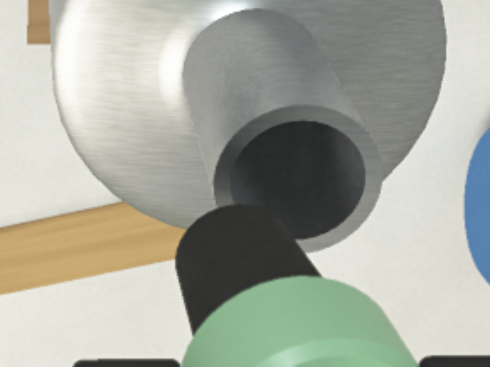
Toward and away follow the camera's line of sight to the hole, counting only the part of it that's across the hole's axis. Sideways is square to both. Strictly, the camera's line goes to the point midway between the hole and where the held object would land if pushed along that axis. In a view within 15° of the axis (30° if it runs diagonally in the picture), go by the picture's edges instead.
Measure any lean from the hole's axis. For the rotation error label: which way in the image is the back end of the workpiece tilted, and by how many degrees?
Right, 6°
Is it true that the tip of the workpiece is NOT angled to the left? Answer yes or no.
no
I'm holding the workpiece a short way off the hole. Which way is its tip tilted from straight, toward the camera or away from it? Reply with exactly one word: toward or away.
toward
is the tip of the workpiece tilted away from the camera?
no
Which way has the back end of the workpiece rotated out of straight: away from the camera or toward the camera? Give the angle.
Away from the camera, 2°
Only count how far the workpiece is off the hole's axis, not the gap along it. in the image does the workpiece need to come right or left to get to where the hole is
right
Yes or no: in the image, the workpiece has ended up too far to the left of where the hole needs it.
Yes
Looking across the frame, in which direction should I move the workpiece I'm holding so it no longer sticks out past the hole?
To the right.
